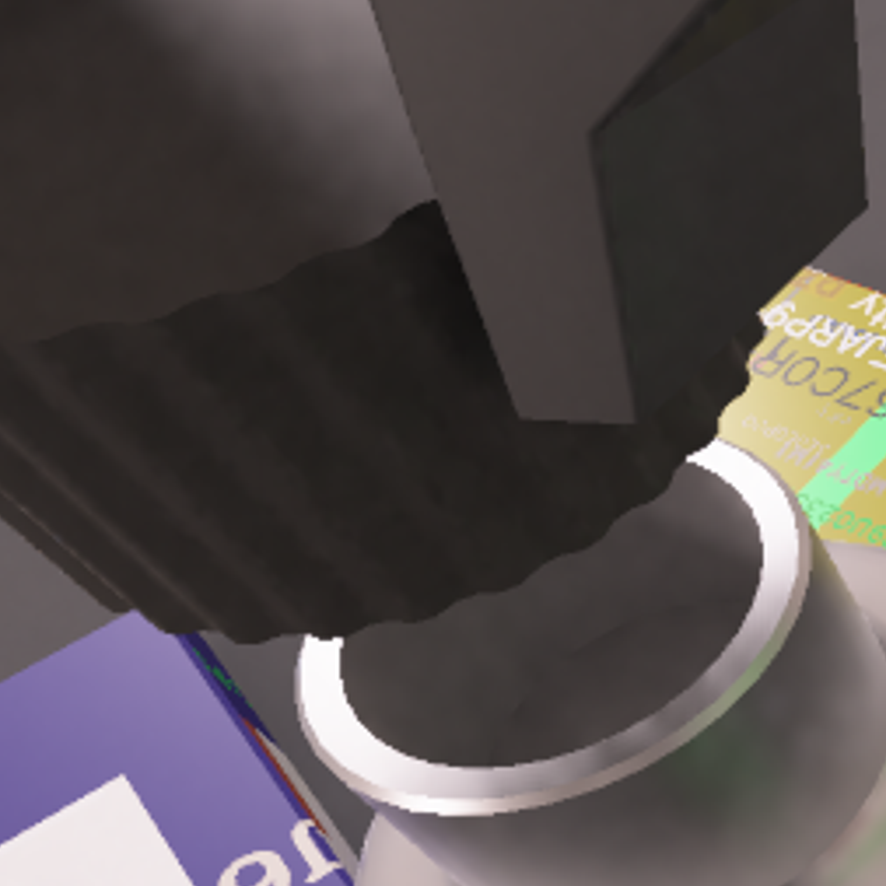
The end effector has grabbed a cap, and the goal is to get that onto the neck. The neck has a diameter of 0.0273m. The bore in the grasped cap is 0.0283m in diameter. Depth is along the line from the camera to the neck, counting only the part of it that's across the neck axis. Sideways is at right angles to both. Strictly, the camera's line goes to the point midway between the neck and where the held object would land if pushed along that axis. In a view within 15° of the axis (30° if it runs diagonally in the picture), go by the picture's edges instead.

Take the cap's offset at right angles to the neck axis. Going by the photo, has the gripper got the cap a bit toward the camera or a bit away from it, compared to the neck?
A bit away from the camera, 4.4 mm.
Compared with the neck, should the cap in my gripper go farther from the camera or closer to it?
It should go closer to the camera.
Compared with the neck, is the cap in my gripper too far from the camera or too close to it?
It's too far from the camera.
